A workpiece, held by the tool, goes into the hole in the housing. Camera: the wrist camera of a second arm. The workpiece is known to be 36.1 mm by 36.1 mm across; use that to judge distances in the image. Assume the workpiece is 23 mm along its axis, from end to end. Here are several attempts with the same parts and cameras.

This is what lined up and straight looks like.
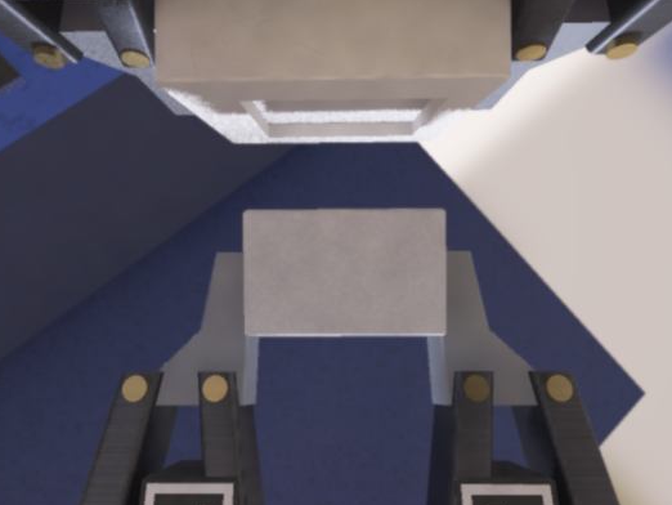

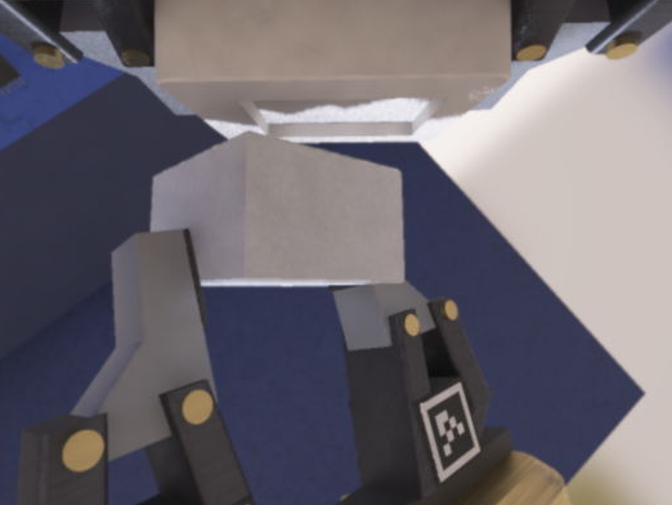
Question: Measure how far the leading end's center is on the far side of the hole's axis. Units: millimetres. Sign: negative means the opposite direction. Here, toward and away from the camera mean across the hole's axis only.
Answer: -5.7
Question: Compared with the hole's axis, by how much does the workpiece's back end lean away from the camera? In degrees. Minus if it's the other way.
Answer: -9.0
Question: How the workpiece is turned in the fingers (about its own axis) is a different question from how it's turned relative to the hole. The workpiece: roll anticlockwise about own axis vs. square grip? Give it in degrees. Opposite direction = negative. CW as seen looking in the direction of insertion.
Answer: -1.0
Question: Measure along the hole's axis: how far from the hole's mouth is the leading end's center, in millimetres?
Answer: 11.5 mm

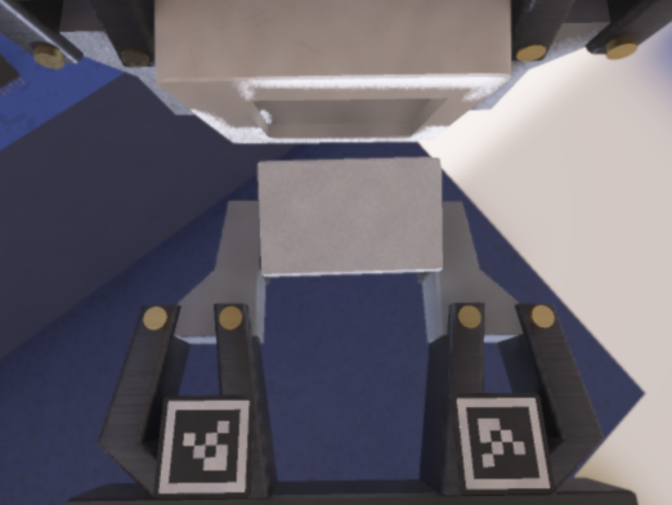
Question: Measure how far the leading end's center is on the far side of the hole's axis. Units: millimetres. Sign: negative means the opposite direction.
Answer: 8.3
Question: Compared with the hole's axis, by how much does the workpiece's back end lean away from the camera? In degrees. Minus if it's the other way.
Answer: 2.3
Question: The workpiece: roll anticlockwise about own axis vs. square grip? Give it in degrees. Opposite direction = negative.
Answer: 0.0
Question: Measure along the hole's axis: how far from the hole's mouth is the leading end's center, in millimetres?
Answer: 8.7 mm

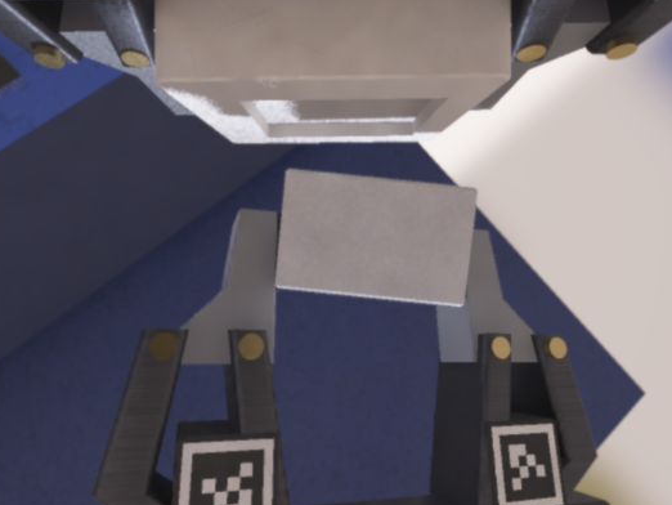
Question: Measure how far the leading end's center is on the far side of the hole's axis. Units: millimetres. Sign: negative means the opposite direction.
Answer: 4.6
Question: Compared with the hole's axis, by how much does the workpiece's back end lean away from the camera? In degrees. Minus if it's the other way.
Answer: 2.3
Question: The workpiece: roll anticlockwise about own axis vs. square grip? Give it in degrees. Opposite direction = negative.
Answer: 16.8
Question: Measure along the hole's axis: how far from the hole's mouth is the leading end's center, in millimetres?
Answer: 12.7 mm

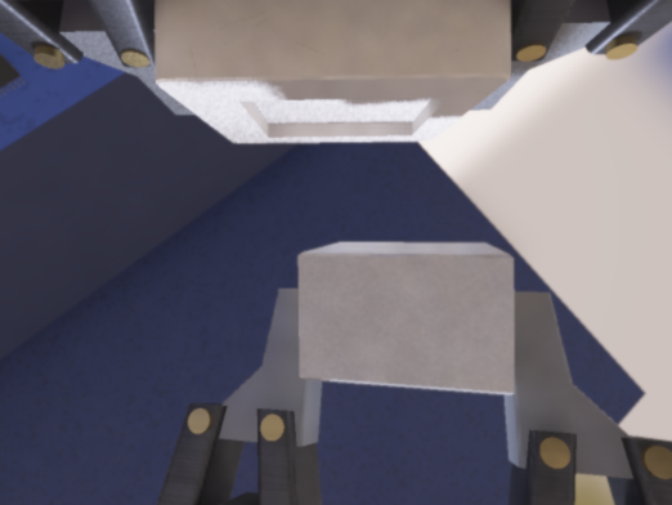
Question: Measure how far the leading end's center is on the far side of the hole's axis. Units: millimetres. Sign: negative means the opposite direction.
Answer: -3.1
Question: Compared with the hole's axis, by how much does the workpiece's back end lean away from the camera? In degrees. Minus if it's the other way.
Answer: 0.0
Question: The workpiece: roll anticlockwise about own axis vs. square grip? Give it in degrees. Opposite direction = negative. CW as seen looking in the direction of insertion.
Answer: 0.0
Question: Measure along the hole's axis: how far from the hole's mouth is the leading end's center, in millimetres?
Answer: 27.1 mm

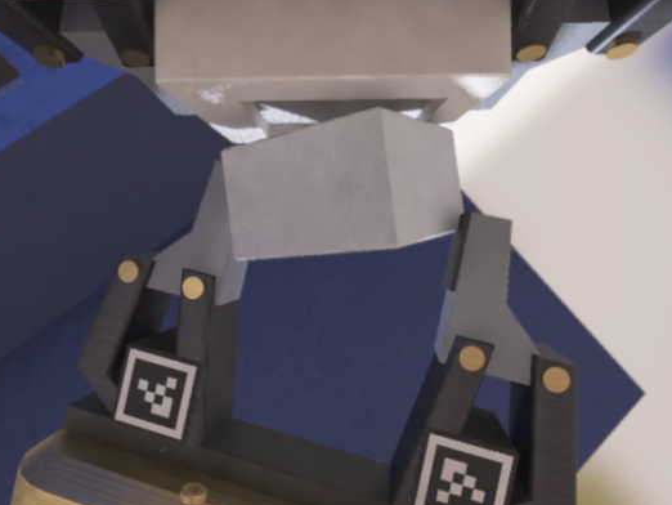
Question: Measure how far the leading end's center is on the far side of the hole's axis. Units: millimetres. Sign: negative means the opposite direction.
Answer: -2.2
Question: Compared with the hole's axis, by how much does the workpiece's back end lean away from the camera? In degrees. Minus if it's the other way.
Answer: -0.3
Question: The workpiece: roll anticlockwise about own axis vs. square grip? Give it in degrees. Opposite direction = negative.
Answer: 23.9
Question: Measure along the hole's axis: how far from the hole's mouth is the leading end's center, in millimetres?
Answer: 4.0 mm

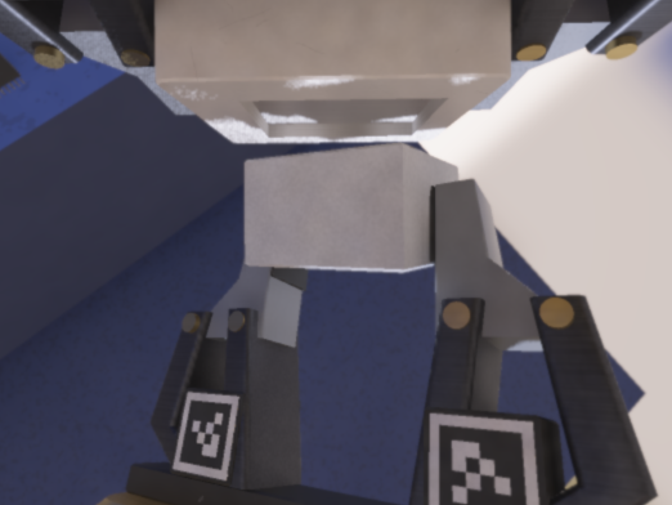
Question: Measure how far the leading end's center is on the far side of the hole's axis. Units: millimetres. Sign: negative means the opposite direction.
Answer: 4.9
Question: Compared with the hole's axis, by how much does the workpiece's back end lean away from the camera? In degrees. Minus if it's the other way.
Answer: -1.6
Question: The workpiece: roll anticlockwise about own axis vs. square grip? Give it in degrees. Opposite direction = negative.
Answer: 0.0
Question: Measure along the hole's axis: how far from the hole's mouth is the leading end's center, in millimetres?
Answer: 8.4 mm

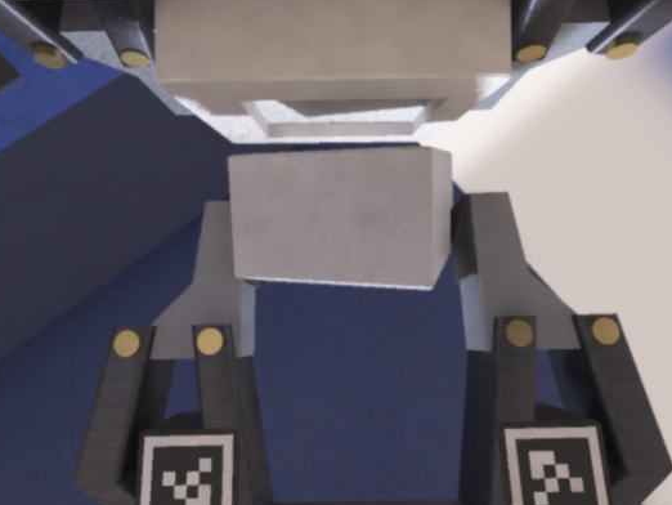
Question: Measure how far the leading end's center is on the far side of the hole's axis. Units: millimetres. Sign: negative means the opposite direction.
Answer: -6.5
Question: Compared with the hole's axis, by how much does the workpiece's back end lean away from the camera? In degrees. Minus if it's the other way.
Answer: 6.1
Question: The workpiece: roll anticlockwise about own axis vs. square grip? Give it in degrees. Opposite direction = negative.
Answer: 19.3
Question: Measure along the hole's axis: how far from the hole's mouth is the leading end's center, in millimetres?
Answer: 7.8 mm
